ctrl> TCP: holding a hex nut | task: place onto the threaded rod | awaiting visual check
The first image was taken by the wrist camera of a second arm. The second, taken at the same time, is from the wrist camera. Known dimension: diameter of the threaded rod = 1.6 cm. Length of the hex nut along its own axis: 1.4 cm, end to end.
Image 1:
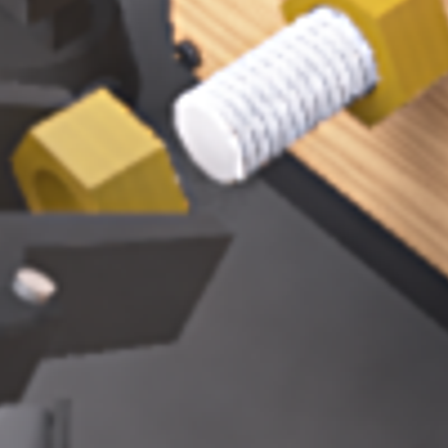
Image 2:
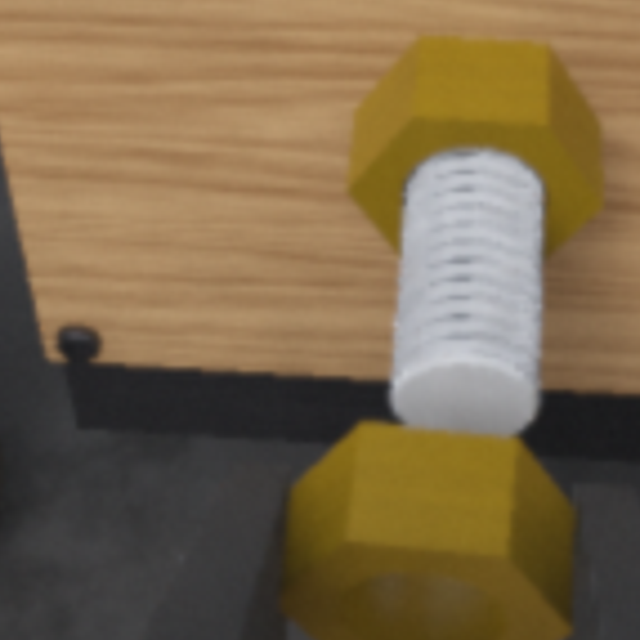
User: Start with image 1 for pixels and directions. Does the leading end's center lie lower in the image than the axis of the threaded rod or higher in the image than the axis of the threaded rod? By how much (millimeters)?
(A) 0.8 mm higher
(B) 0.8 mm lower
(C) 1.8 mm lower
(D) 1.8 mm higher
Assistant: D
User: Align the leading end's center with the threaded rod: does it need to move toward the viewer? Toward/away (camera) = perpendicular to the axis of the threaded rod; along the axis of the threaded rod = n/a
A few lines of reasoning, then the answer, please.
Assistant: Image 1: leading end at [137, 173], threaded rod at [206, 141]
Image 2: leading end at [435, 500], threaded rod at [464, 405]
Let g be the gap along the axis, d the offset away from image 1's camera, and s the offset downward in image 1
s ≈ -1.8 mm
In image 1 it looks 11.4 mm out along the axis: 0.9 g + 0.44 d = 11.4
In image 2 it looks -2.5 mm across the axis (right is positive): -0.59 d + 0.81 s = -2.5
Solving: g = 11.8 mm, d = 1.8 mm
Answer: yes
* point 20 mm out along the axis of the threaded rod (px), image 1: [106, 208]
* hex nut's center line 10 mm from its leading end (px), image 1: [85, 205]
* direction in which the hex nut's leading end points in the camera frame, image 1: [0.80, -0.47, 0.39]
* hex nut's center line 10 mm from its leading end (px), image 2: [425, 585]
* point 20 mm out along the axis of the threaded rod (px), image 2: [456, 569]
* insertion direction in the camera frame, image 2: [0.05, -0.81, 0.59]
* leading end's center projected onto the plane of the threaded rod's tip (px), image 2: [441, 405]
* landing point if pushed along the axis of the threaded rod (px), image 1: [196, 134]
